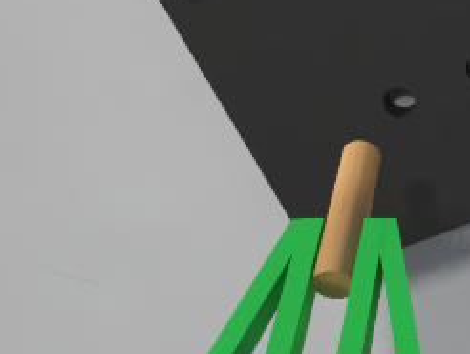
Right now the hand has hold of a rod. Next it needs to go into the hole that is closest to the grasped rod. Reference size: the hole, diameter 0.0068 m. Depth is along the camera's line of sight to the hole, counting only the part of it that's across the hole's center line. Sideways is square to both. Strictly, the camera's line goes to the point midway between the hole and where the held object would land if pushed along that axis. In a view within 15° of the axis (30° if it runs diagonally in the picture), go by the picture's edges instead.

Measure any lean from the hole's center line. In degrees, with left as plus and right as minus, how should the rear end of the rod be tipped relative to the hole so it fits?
+9°
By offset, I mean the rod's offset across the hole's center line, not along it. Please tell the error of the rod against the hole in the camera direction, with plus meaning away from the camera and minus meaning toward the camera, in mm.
-4.5 mm
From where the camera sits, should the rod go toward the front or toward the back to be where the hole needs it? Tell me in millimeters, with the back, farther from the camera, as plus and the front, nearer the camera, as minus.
+4.5 mm
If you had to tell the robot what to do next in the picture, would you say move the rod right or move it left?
I'd say move it right.
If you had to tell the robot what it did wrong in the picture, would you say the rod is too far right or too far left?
I'd say it's too far left.
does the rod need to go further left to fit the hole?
no
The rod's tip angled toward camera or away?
toward
